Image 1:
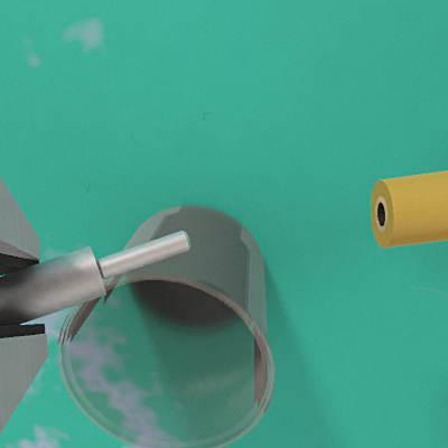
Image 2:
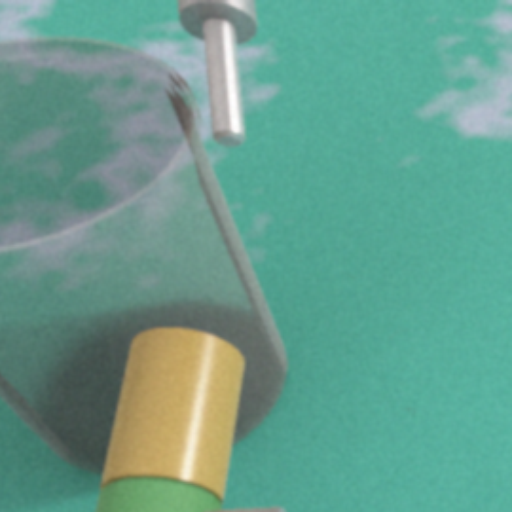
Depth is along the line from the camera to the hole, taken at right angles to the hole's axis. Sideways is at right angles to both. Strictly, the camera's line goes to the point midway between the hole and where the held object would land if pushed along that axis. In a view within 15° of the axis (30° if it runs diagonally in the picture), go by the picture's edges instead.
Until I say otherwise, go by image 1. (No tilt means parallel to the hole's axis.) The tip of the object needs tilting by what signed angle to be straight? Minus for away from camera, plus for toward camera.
+11.8°

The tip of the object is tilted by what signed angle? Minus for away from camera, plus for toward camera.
-11.8°

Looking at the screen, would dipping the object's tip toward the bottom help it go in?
Yes
